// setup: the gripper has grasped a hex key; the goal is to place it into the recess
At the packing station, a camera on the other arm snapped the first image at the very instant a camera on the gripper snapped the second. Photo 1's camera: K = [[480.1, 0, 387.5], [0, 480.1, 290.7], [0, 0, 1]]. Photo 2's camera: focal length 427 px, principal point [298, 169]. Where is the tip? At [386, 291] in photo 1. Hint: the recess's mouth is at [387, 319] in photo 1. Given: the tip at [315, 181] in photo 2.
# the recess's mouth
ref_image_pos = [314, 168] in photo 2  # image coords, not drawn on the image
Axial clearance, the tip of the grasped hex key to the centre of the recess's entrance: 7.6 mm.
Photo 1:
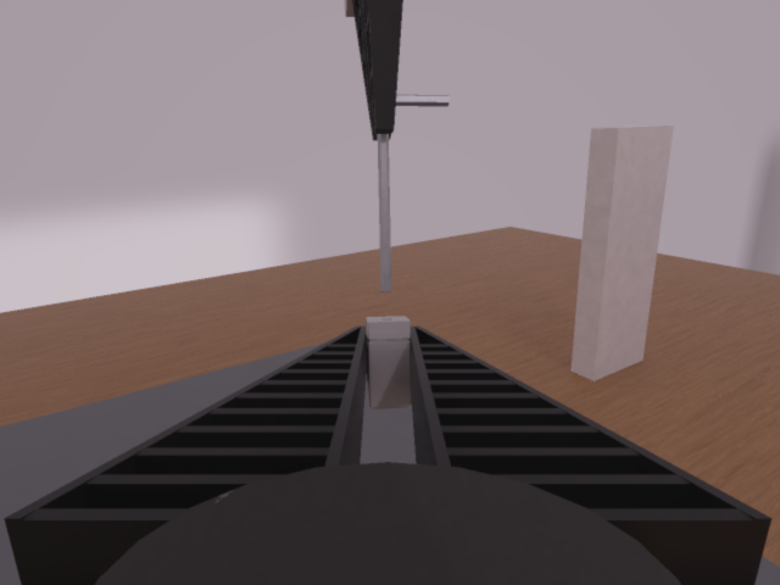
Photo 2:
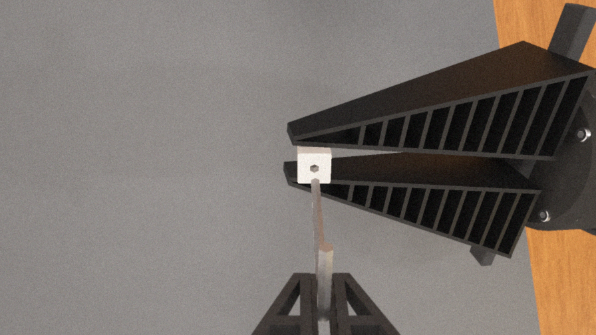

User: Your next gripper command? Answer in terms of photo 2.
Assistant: It's lined up and straight, so push it straight in.
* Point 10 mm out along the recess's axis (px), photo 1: [386, 283]
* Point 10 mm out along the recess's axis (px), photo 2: [315, 185]
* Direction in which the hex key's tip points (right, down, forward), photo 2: [0.00, -0.51, 0.86]
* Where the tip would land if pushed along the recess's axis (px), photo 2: [314, 169]
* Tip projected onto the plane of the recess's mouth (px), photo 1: [386, 319]
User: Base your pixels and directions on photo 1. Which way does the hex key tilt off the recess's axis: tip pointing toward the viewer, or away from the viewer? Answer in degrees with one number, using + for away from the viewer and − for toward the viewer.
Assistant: 0
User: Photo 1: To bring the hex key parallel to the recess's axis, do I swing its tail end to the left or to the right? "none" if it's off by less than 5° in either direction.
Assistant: none
